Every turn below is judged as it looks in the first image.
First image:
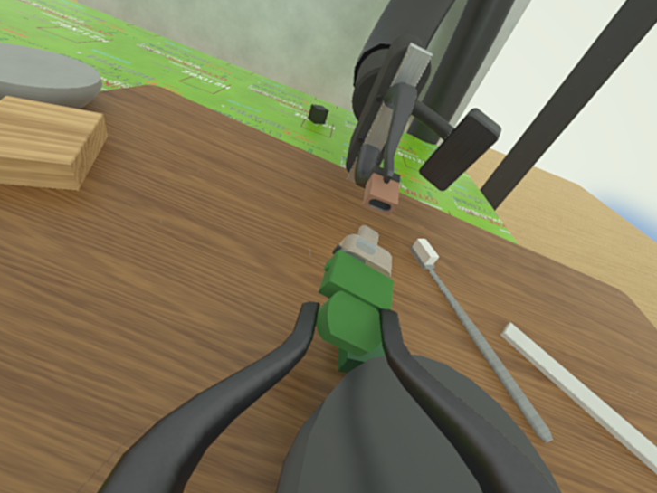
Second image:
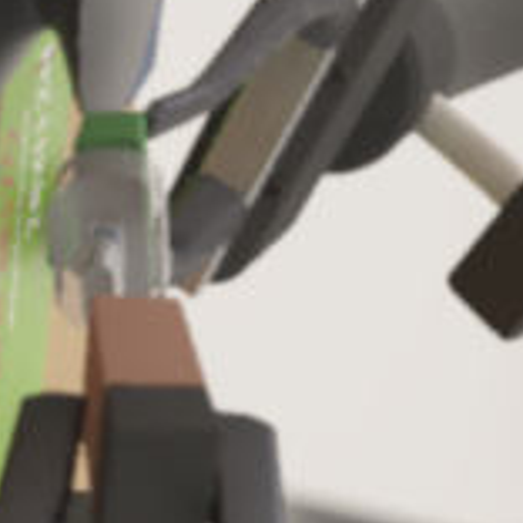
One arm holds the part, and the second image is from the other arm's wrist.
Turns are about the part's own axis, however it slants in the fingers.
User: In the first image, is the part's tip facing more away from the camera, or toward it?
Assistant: Away
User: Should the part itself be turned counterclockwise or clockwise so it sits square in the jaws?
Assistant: Counterclockwise
